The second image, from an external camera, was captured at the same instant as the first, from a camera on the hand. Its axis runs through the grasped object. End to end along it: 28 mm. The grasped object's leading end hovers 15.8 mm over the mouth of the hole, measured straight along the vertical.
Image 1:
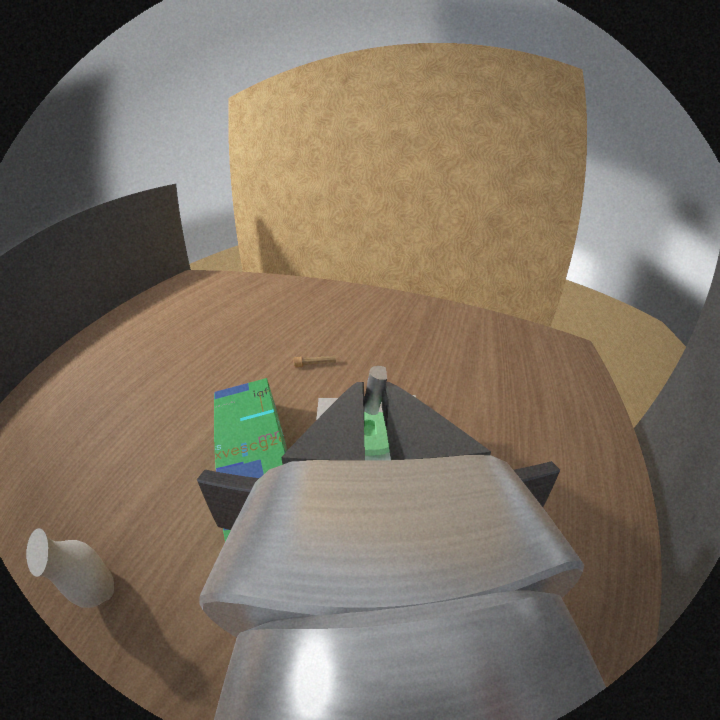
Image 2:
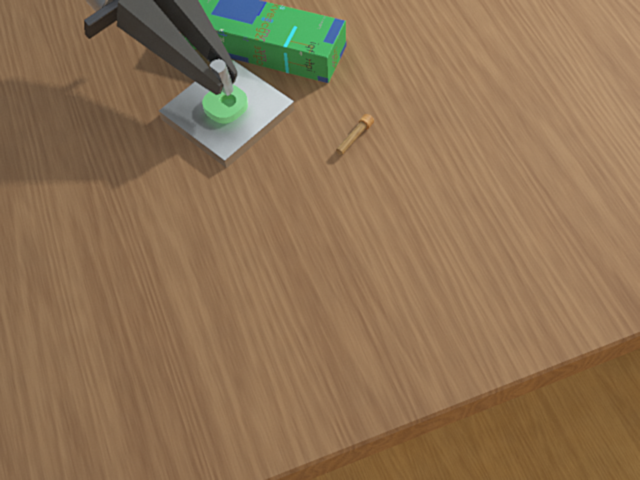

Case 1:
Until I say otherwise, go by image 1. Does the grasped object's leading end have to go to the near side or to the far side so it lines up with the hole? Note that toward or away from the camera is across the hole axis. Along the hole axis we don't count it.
near side
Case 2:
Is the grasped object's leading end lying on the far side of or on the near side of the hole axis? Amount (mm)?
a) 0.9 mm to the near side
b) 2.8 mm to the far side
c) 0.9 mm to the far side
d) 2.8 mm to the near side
b
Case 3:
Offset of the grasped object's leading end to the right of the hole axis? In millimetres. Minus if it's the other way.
1.1
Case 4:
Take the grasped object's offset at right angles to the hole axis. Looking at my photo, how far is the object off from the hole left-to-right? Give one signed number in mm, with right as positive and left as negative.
+1.1 mm
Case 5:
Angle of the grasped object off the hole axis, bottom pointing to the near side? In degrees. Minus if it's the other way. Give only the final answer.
1
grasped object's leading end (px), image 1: (372, 407)
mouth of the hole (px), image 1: (369, 427)
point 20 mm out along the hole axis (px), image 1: (370, 406)
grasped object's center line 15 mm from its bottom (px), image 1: (376, 389)
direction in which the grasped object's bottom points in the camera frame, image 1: [-0.13, 0.80, 0.59]
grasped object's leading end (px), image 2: (226, 89)
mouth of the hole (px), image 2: (227, 100)
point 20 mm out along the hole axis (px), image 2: (224, 82)
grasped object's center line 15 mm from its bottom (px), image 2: (221, 77)
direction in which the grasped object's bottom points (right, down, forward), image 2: [0.12, 0.44, 0.89]
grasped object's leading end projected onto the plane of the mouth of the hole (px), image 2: (228, 103)
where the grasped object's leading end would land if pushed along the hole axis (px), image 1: (371, 424)
